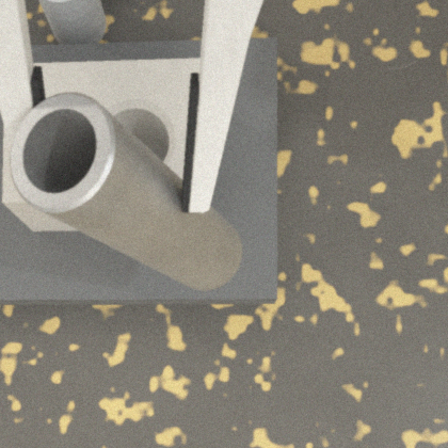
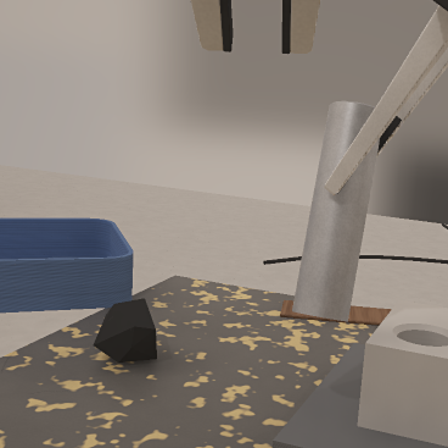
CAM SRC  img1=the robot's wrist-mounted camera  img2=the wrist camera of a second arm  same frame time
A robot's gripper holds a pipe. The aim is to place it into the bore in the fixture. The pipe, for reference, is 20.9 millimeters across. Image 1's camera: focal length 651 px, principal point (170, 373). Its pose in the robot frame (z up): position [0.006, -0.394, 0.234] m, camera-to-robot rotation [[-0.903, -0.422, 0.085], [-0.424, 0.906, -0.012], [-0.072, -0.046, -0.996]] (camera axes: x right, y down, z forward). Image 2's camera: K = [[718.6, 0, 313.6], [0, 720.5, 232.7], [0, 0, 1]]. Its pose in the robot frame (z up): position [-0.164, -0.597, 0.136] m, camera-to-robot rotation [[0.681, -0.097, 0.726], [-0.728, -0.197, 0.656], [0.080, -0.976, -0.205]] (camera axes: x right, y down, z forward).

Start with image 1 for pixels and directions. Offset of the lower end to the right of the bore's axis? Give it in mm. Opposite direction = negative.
13.1

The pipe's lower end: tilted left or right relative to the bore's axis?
right

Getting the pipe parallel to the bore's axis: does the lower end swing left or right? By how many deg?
left, 17°

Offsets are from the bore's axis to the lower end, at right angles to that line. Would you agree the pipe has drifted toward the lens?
Yes

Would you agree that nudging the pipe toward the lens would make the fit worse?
Yes

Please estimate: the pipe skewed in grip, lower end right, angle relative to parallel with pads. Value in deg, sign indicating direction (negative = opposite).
24

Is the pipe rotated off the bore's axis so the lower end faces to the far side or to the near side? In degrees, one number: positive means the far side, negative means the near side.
-5
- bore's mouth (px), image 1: (133, 140)
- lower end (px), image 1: (206, 253)
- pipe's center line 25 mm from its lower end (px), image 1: (174, 231)
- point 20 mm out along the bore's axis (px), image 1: (123, 110)
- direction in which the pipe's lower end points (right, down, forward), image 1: [0.37, 0.05, 0.93]
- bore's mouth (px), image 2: (425, 334)
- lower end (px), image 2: (319, 316)
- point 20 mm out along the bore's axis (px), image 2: (431, 284)
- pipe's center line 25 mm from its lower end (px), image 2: (331, 249)
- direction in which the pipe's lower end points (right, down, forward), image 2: [-0.18, 0.98, -0.09]
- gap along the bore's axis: 7.2 mm
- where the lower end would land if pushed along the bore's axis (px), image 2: (318, 334)
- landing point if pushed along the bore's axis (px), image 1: (206, 259)

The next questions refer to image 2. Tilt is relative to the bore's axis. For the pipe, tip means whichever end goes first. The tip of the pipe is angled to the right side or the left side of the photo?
It is angled to the left side.

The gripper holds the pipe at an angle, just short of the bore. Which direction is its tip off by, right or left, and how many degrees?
Left, 4 degrees
